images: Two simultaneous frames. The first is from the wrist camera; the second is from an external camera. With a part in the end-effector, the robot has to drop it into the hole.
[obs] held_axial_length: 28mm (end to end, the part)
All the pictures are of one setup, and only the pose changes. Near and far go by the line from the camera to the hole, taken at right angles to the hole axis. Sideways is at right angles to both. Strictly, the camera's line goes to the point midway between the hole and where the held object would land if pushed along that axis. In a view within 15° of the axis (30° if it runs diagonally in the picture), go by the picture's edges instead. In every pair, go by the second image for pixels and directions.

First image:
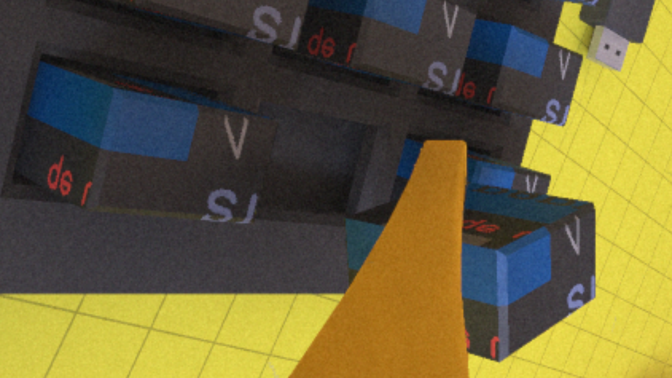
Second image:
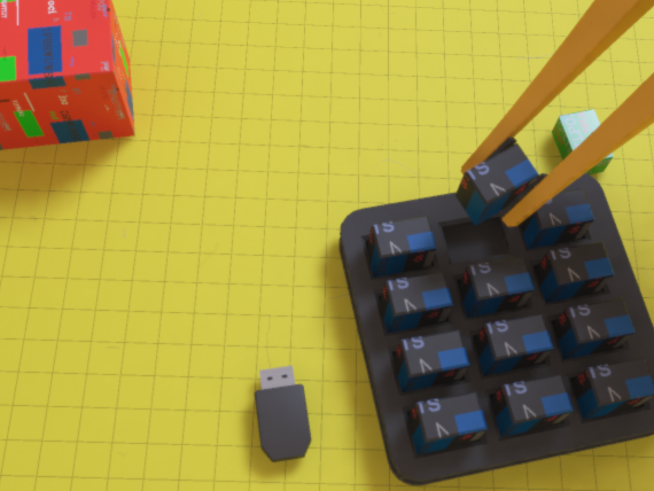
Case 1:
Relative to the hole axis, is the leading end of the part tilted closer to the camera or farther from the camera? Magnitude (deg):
8 deg farther
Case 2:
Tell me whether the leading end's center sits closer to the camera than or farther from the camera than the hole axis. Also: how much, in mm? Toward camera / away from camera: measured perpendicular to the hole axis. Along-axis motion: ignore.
6.7 mm farther

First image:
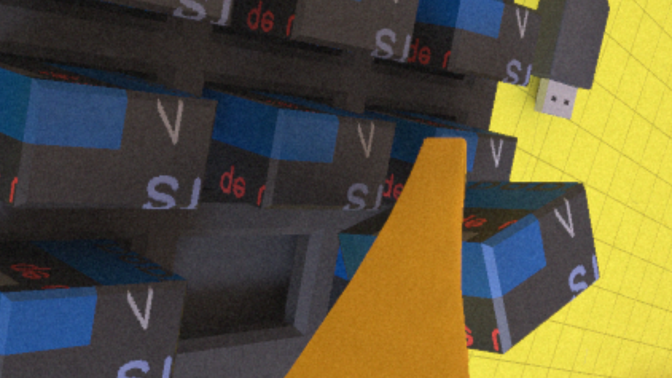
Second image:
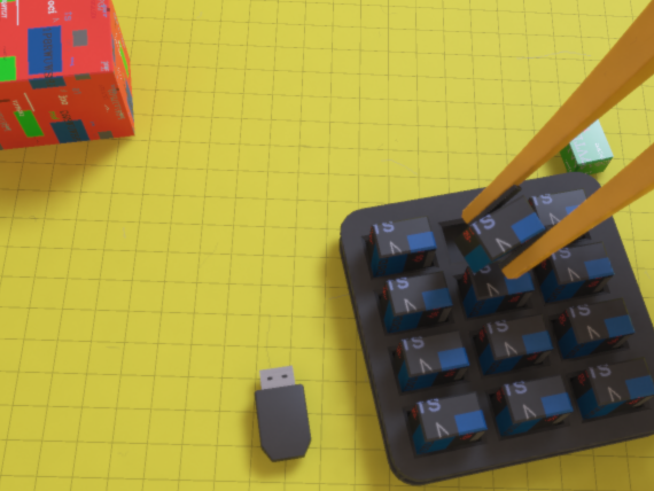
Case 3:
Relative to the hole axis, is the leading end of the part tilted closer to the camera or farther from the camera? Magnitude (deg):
9 deg farther
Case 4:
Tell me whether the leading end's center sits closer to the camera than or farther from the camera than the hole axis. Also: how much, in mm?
14.5 mm closer

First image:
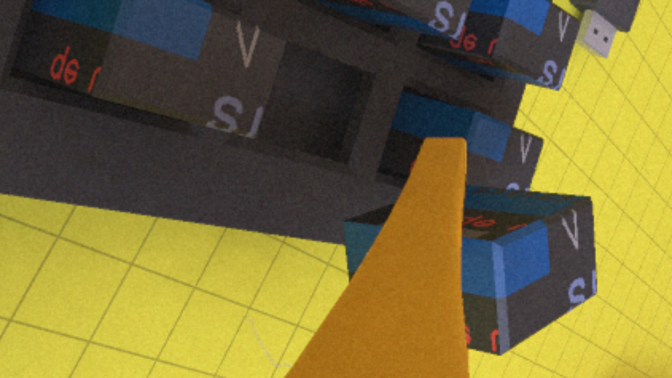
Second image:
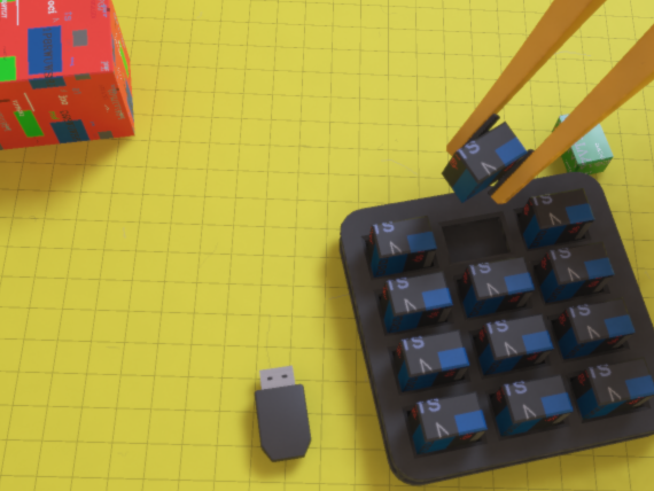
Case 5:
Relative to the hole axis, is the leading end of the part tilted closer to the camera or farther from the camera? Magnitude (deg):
8 deg farther
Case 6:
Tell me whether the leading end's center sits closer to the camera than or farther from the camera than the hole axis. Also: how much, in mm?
13.7 mm farther
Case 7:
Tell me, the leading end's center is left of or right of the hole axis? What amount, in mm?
11.4 mm left

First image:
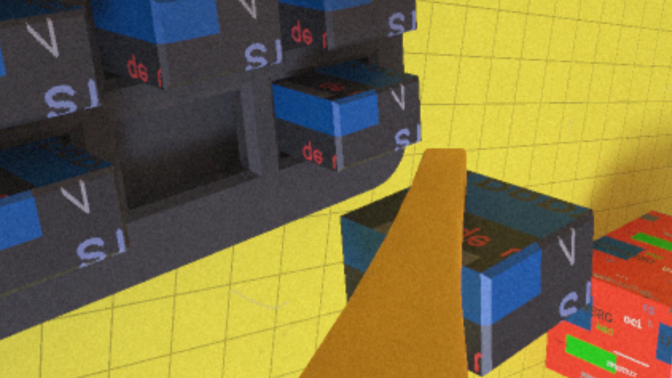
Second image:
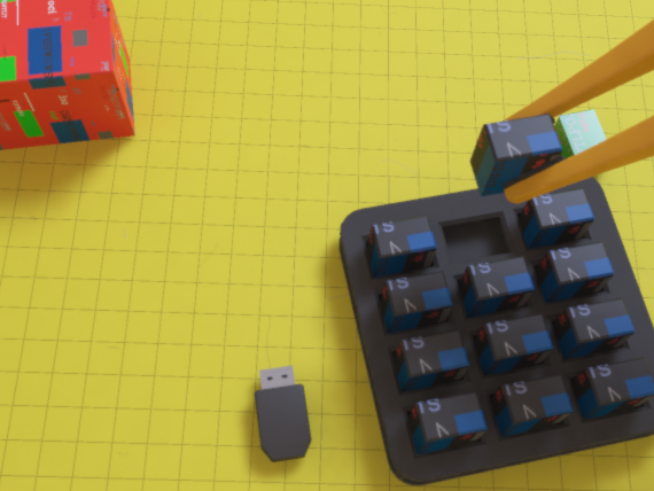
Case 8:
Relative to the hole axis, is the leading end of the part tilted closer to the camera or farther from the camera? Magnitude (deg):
0 deg
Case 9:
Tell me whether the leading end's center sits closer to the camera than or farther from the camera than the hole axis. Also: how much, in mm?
0.0 mm
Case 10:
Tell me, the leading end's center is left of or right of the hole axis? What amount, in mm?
0.0 mm

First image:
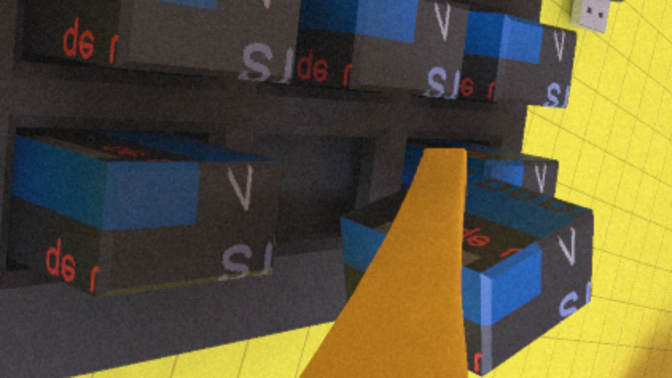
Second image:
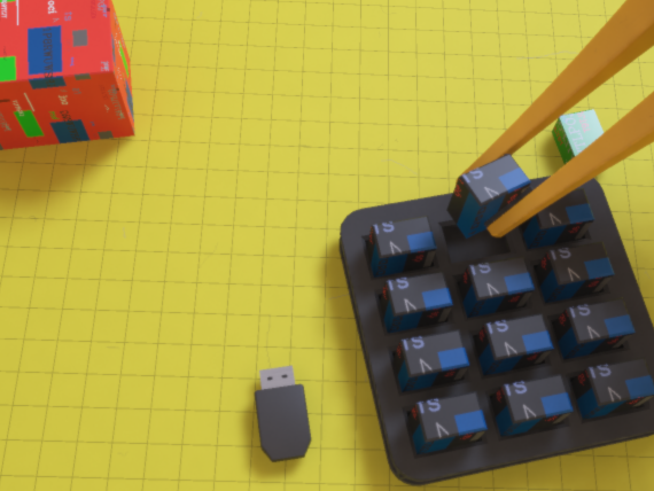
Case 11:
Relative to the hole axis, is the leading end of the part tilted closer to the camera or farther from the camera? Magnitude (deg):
5 deg closer
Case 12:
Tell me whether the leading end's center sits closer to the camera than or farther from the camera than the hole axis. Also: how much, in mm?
2.3 mm farther
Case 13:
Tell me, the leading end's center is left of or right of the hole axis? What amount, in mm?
2.9 mm left

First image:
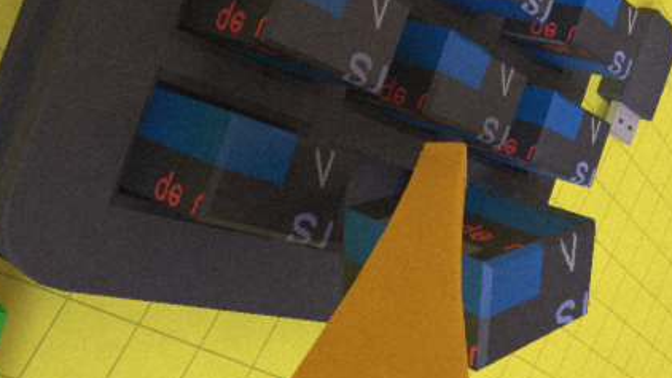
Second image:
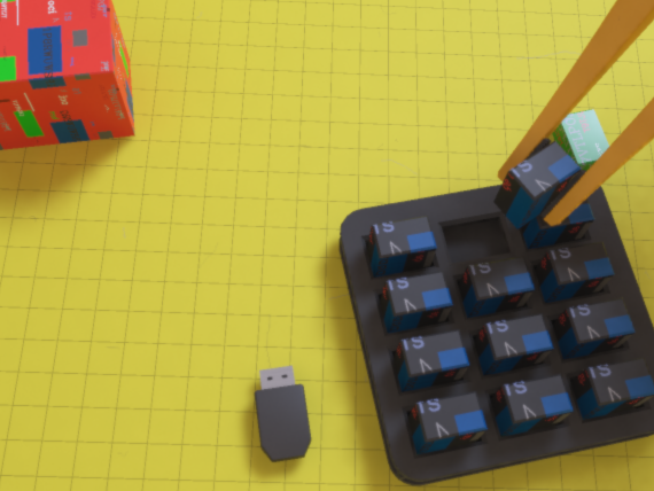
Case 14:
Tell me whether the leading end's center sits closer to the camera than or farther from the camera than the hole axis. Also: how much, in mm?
12.7 mm farther
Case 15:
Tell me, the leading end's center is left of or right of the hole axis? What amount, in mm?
12.2 mm right
